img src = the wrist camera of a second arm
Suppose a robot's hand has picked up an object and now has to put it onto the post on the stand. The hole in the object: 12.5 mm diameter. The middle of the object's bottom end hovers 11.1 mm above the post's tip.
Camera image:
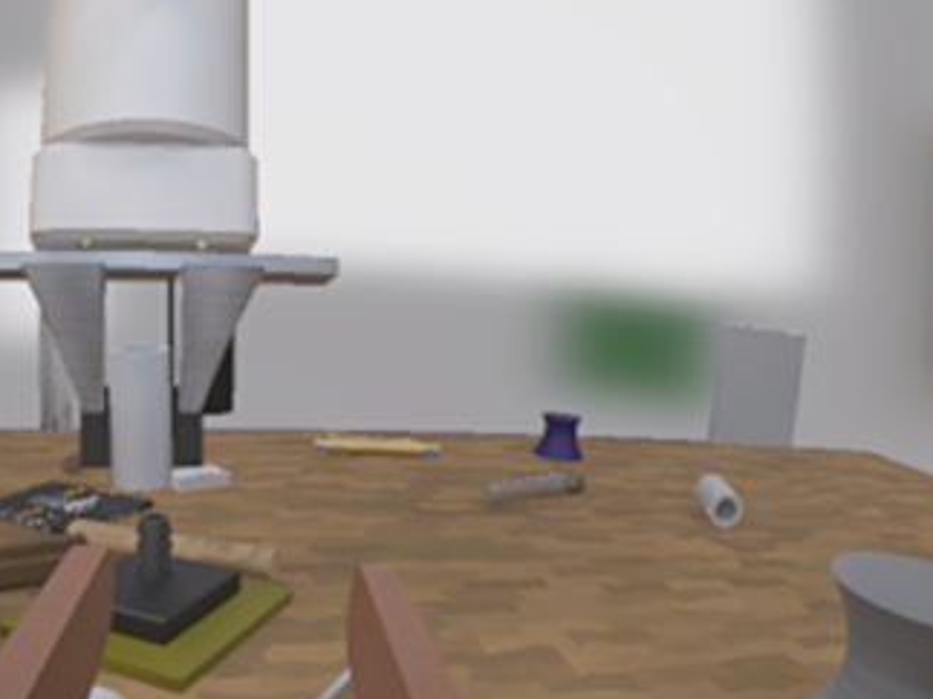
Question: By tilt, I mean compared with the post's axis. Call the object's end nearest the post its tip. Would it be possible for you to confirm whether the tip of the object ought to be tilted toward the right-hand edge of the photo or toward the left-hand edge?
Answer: It ought to be tilted toward the left-hand edge.
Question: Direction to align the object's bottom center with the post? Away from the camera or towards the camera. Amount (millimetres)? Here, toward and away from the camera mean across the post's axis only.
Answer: Can't tell exactly from this view: somewhere between 5.0 mm towards and 8.0 mm away. I'd look again from closer, or from another side.
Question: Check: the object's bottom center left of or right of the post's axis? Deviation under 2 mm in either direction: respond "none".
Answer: Left
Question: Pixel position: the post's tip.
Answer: (154, 517)
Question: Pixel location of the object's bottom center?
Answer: (143, 483)
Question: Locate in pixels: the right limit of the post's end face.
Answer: (169, 517)
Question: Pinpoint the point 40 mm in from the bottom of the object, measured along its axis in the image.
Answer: (138, 353)
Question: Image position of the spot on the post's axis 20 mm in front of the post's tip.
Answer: (154, 454)
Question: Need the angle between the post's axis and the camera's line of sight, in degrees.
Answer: 72°
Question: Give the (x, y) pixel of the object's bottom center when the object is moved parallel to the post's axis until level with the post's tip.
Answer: (143, 518)
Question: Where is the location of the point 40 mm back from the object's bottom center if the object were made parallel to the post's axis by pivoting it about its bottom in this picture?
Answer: (143, 353)
